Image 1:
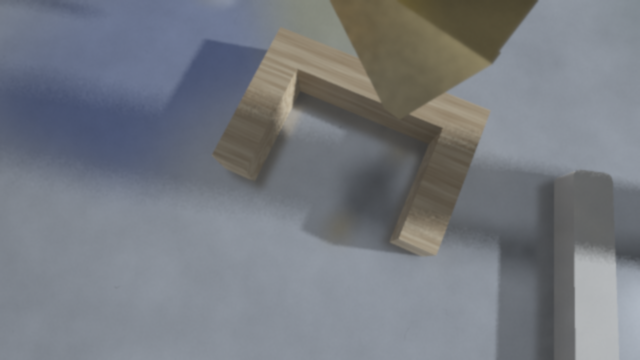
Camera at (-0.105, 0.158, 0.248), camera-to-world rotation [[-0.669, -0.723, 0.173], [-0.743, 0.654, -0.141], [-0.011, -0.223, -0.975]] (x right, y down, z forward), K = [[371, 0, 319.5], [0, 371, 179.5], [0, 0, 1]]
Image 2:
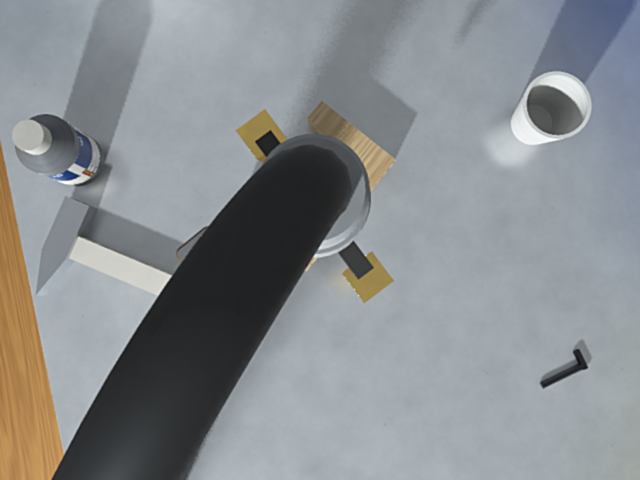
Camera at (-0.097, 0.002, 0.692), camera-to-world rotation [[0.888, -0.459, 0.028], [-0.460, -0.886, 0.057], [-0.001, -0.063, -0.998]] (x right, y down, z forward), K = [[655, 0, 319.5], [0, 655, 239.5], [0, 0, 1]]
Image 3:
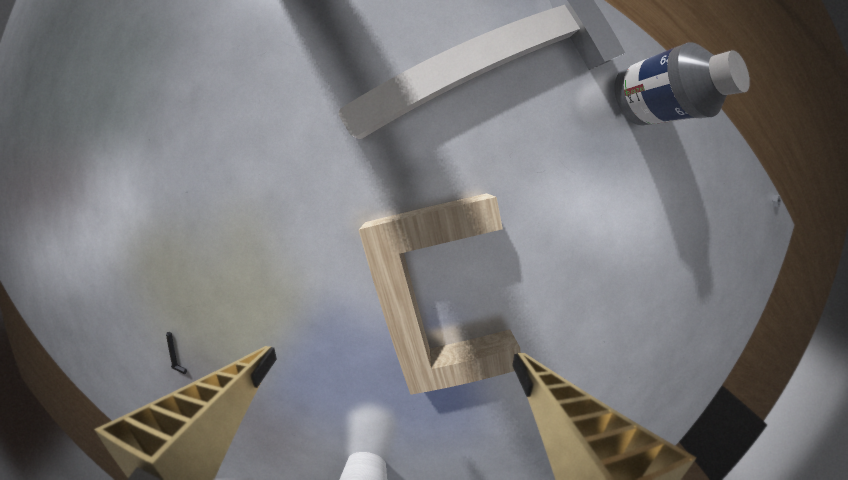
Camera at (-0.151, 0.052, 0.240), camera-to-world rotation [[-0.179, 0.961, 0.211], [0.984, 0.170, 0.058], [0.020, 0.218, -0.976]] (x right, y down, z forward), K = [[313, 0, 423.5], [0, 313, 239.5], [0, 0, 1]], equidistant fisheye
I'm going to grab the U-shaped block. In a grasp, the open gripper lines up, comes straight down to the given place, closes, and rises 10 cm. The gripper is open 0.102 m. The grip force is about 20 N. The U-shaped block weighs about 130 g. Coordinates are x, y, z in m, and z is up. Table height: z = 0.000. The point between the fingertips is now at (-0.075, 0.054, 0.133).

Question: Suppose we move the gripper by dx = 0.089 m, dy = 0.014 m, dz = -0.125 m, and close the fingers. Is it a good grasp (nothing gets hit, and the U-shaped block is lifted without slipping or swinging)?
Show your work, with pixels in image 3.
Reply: Open fingertips: (346, 361) and (460, 364)
Their height above the table: 0.008 m
Way in: a finger hits the U-shaped block at (465, 377).
Answer: No
